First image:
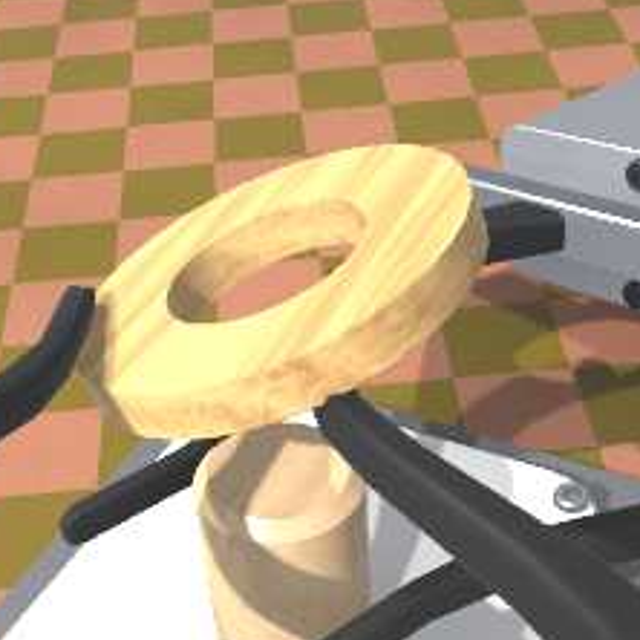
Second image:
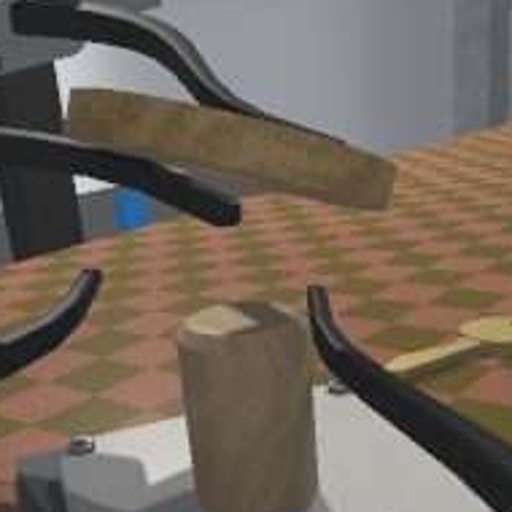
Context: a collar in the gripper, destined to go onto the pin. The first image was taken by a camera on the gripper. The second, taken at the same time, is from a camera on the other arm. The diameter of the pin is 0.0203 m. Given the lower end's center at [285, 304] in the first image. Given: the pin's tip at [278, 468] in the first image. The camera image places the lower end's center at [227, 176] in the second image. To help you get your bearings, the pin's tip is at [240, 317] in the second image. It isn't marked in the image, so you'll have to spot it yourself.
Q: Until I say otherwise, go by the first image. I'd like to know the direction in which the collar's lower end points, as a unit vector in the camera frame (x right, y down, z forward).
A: [0.39, 0.75, 0.53]
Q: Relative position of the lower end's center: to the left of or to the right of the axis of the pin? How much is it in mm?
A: 2.5 mm right
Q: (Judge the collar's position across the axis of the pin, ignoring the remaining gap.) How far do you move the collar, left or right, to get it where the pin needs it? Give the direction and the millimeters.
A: 2.5 mm left
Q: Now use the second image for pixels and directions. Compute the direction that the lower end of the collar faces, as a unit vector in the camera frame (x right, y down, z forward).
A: [-0.22, 0.96, 0.20]
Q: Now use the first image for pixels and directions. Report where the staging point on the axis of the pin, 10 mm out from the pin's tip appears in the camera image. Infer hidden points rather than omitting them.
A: [271, 402]
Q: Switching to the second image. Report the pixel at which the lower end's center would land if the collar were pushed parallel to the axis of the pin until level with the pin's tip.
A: [241, 323]
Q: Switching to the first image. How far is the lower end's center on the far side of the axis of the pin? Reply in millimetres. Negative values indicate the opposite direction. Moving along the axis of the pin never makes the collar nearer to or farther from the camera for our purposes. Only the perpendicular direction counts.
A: 2.3
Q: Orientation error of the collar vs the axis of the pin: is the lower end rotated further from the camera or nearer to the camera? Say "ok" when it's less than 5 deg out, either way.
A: Nearer
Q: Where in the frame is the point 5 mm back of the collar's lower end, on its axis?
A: [267, 265]
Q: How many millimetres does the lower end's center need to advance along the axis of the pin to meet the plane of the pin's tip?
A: 21.3 mm
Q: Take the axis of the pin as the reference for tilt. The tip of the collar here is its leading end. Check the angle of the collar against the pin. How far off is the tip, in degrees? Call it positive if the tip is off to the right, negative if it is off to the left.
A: +18.8°
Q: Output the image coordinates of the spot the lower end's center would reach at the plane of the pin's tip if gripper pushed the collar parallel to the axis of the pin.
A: [298, 453]
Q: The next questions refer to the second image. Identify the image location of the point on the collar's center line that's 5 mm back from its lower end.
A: [235, 138]
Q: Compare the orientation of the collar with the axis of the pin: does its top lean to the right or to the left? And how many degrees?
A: 18.3 deg right
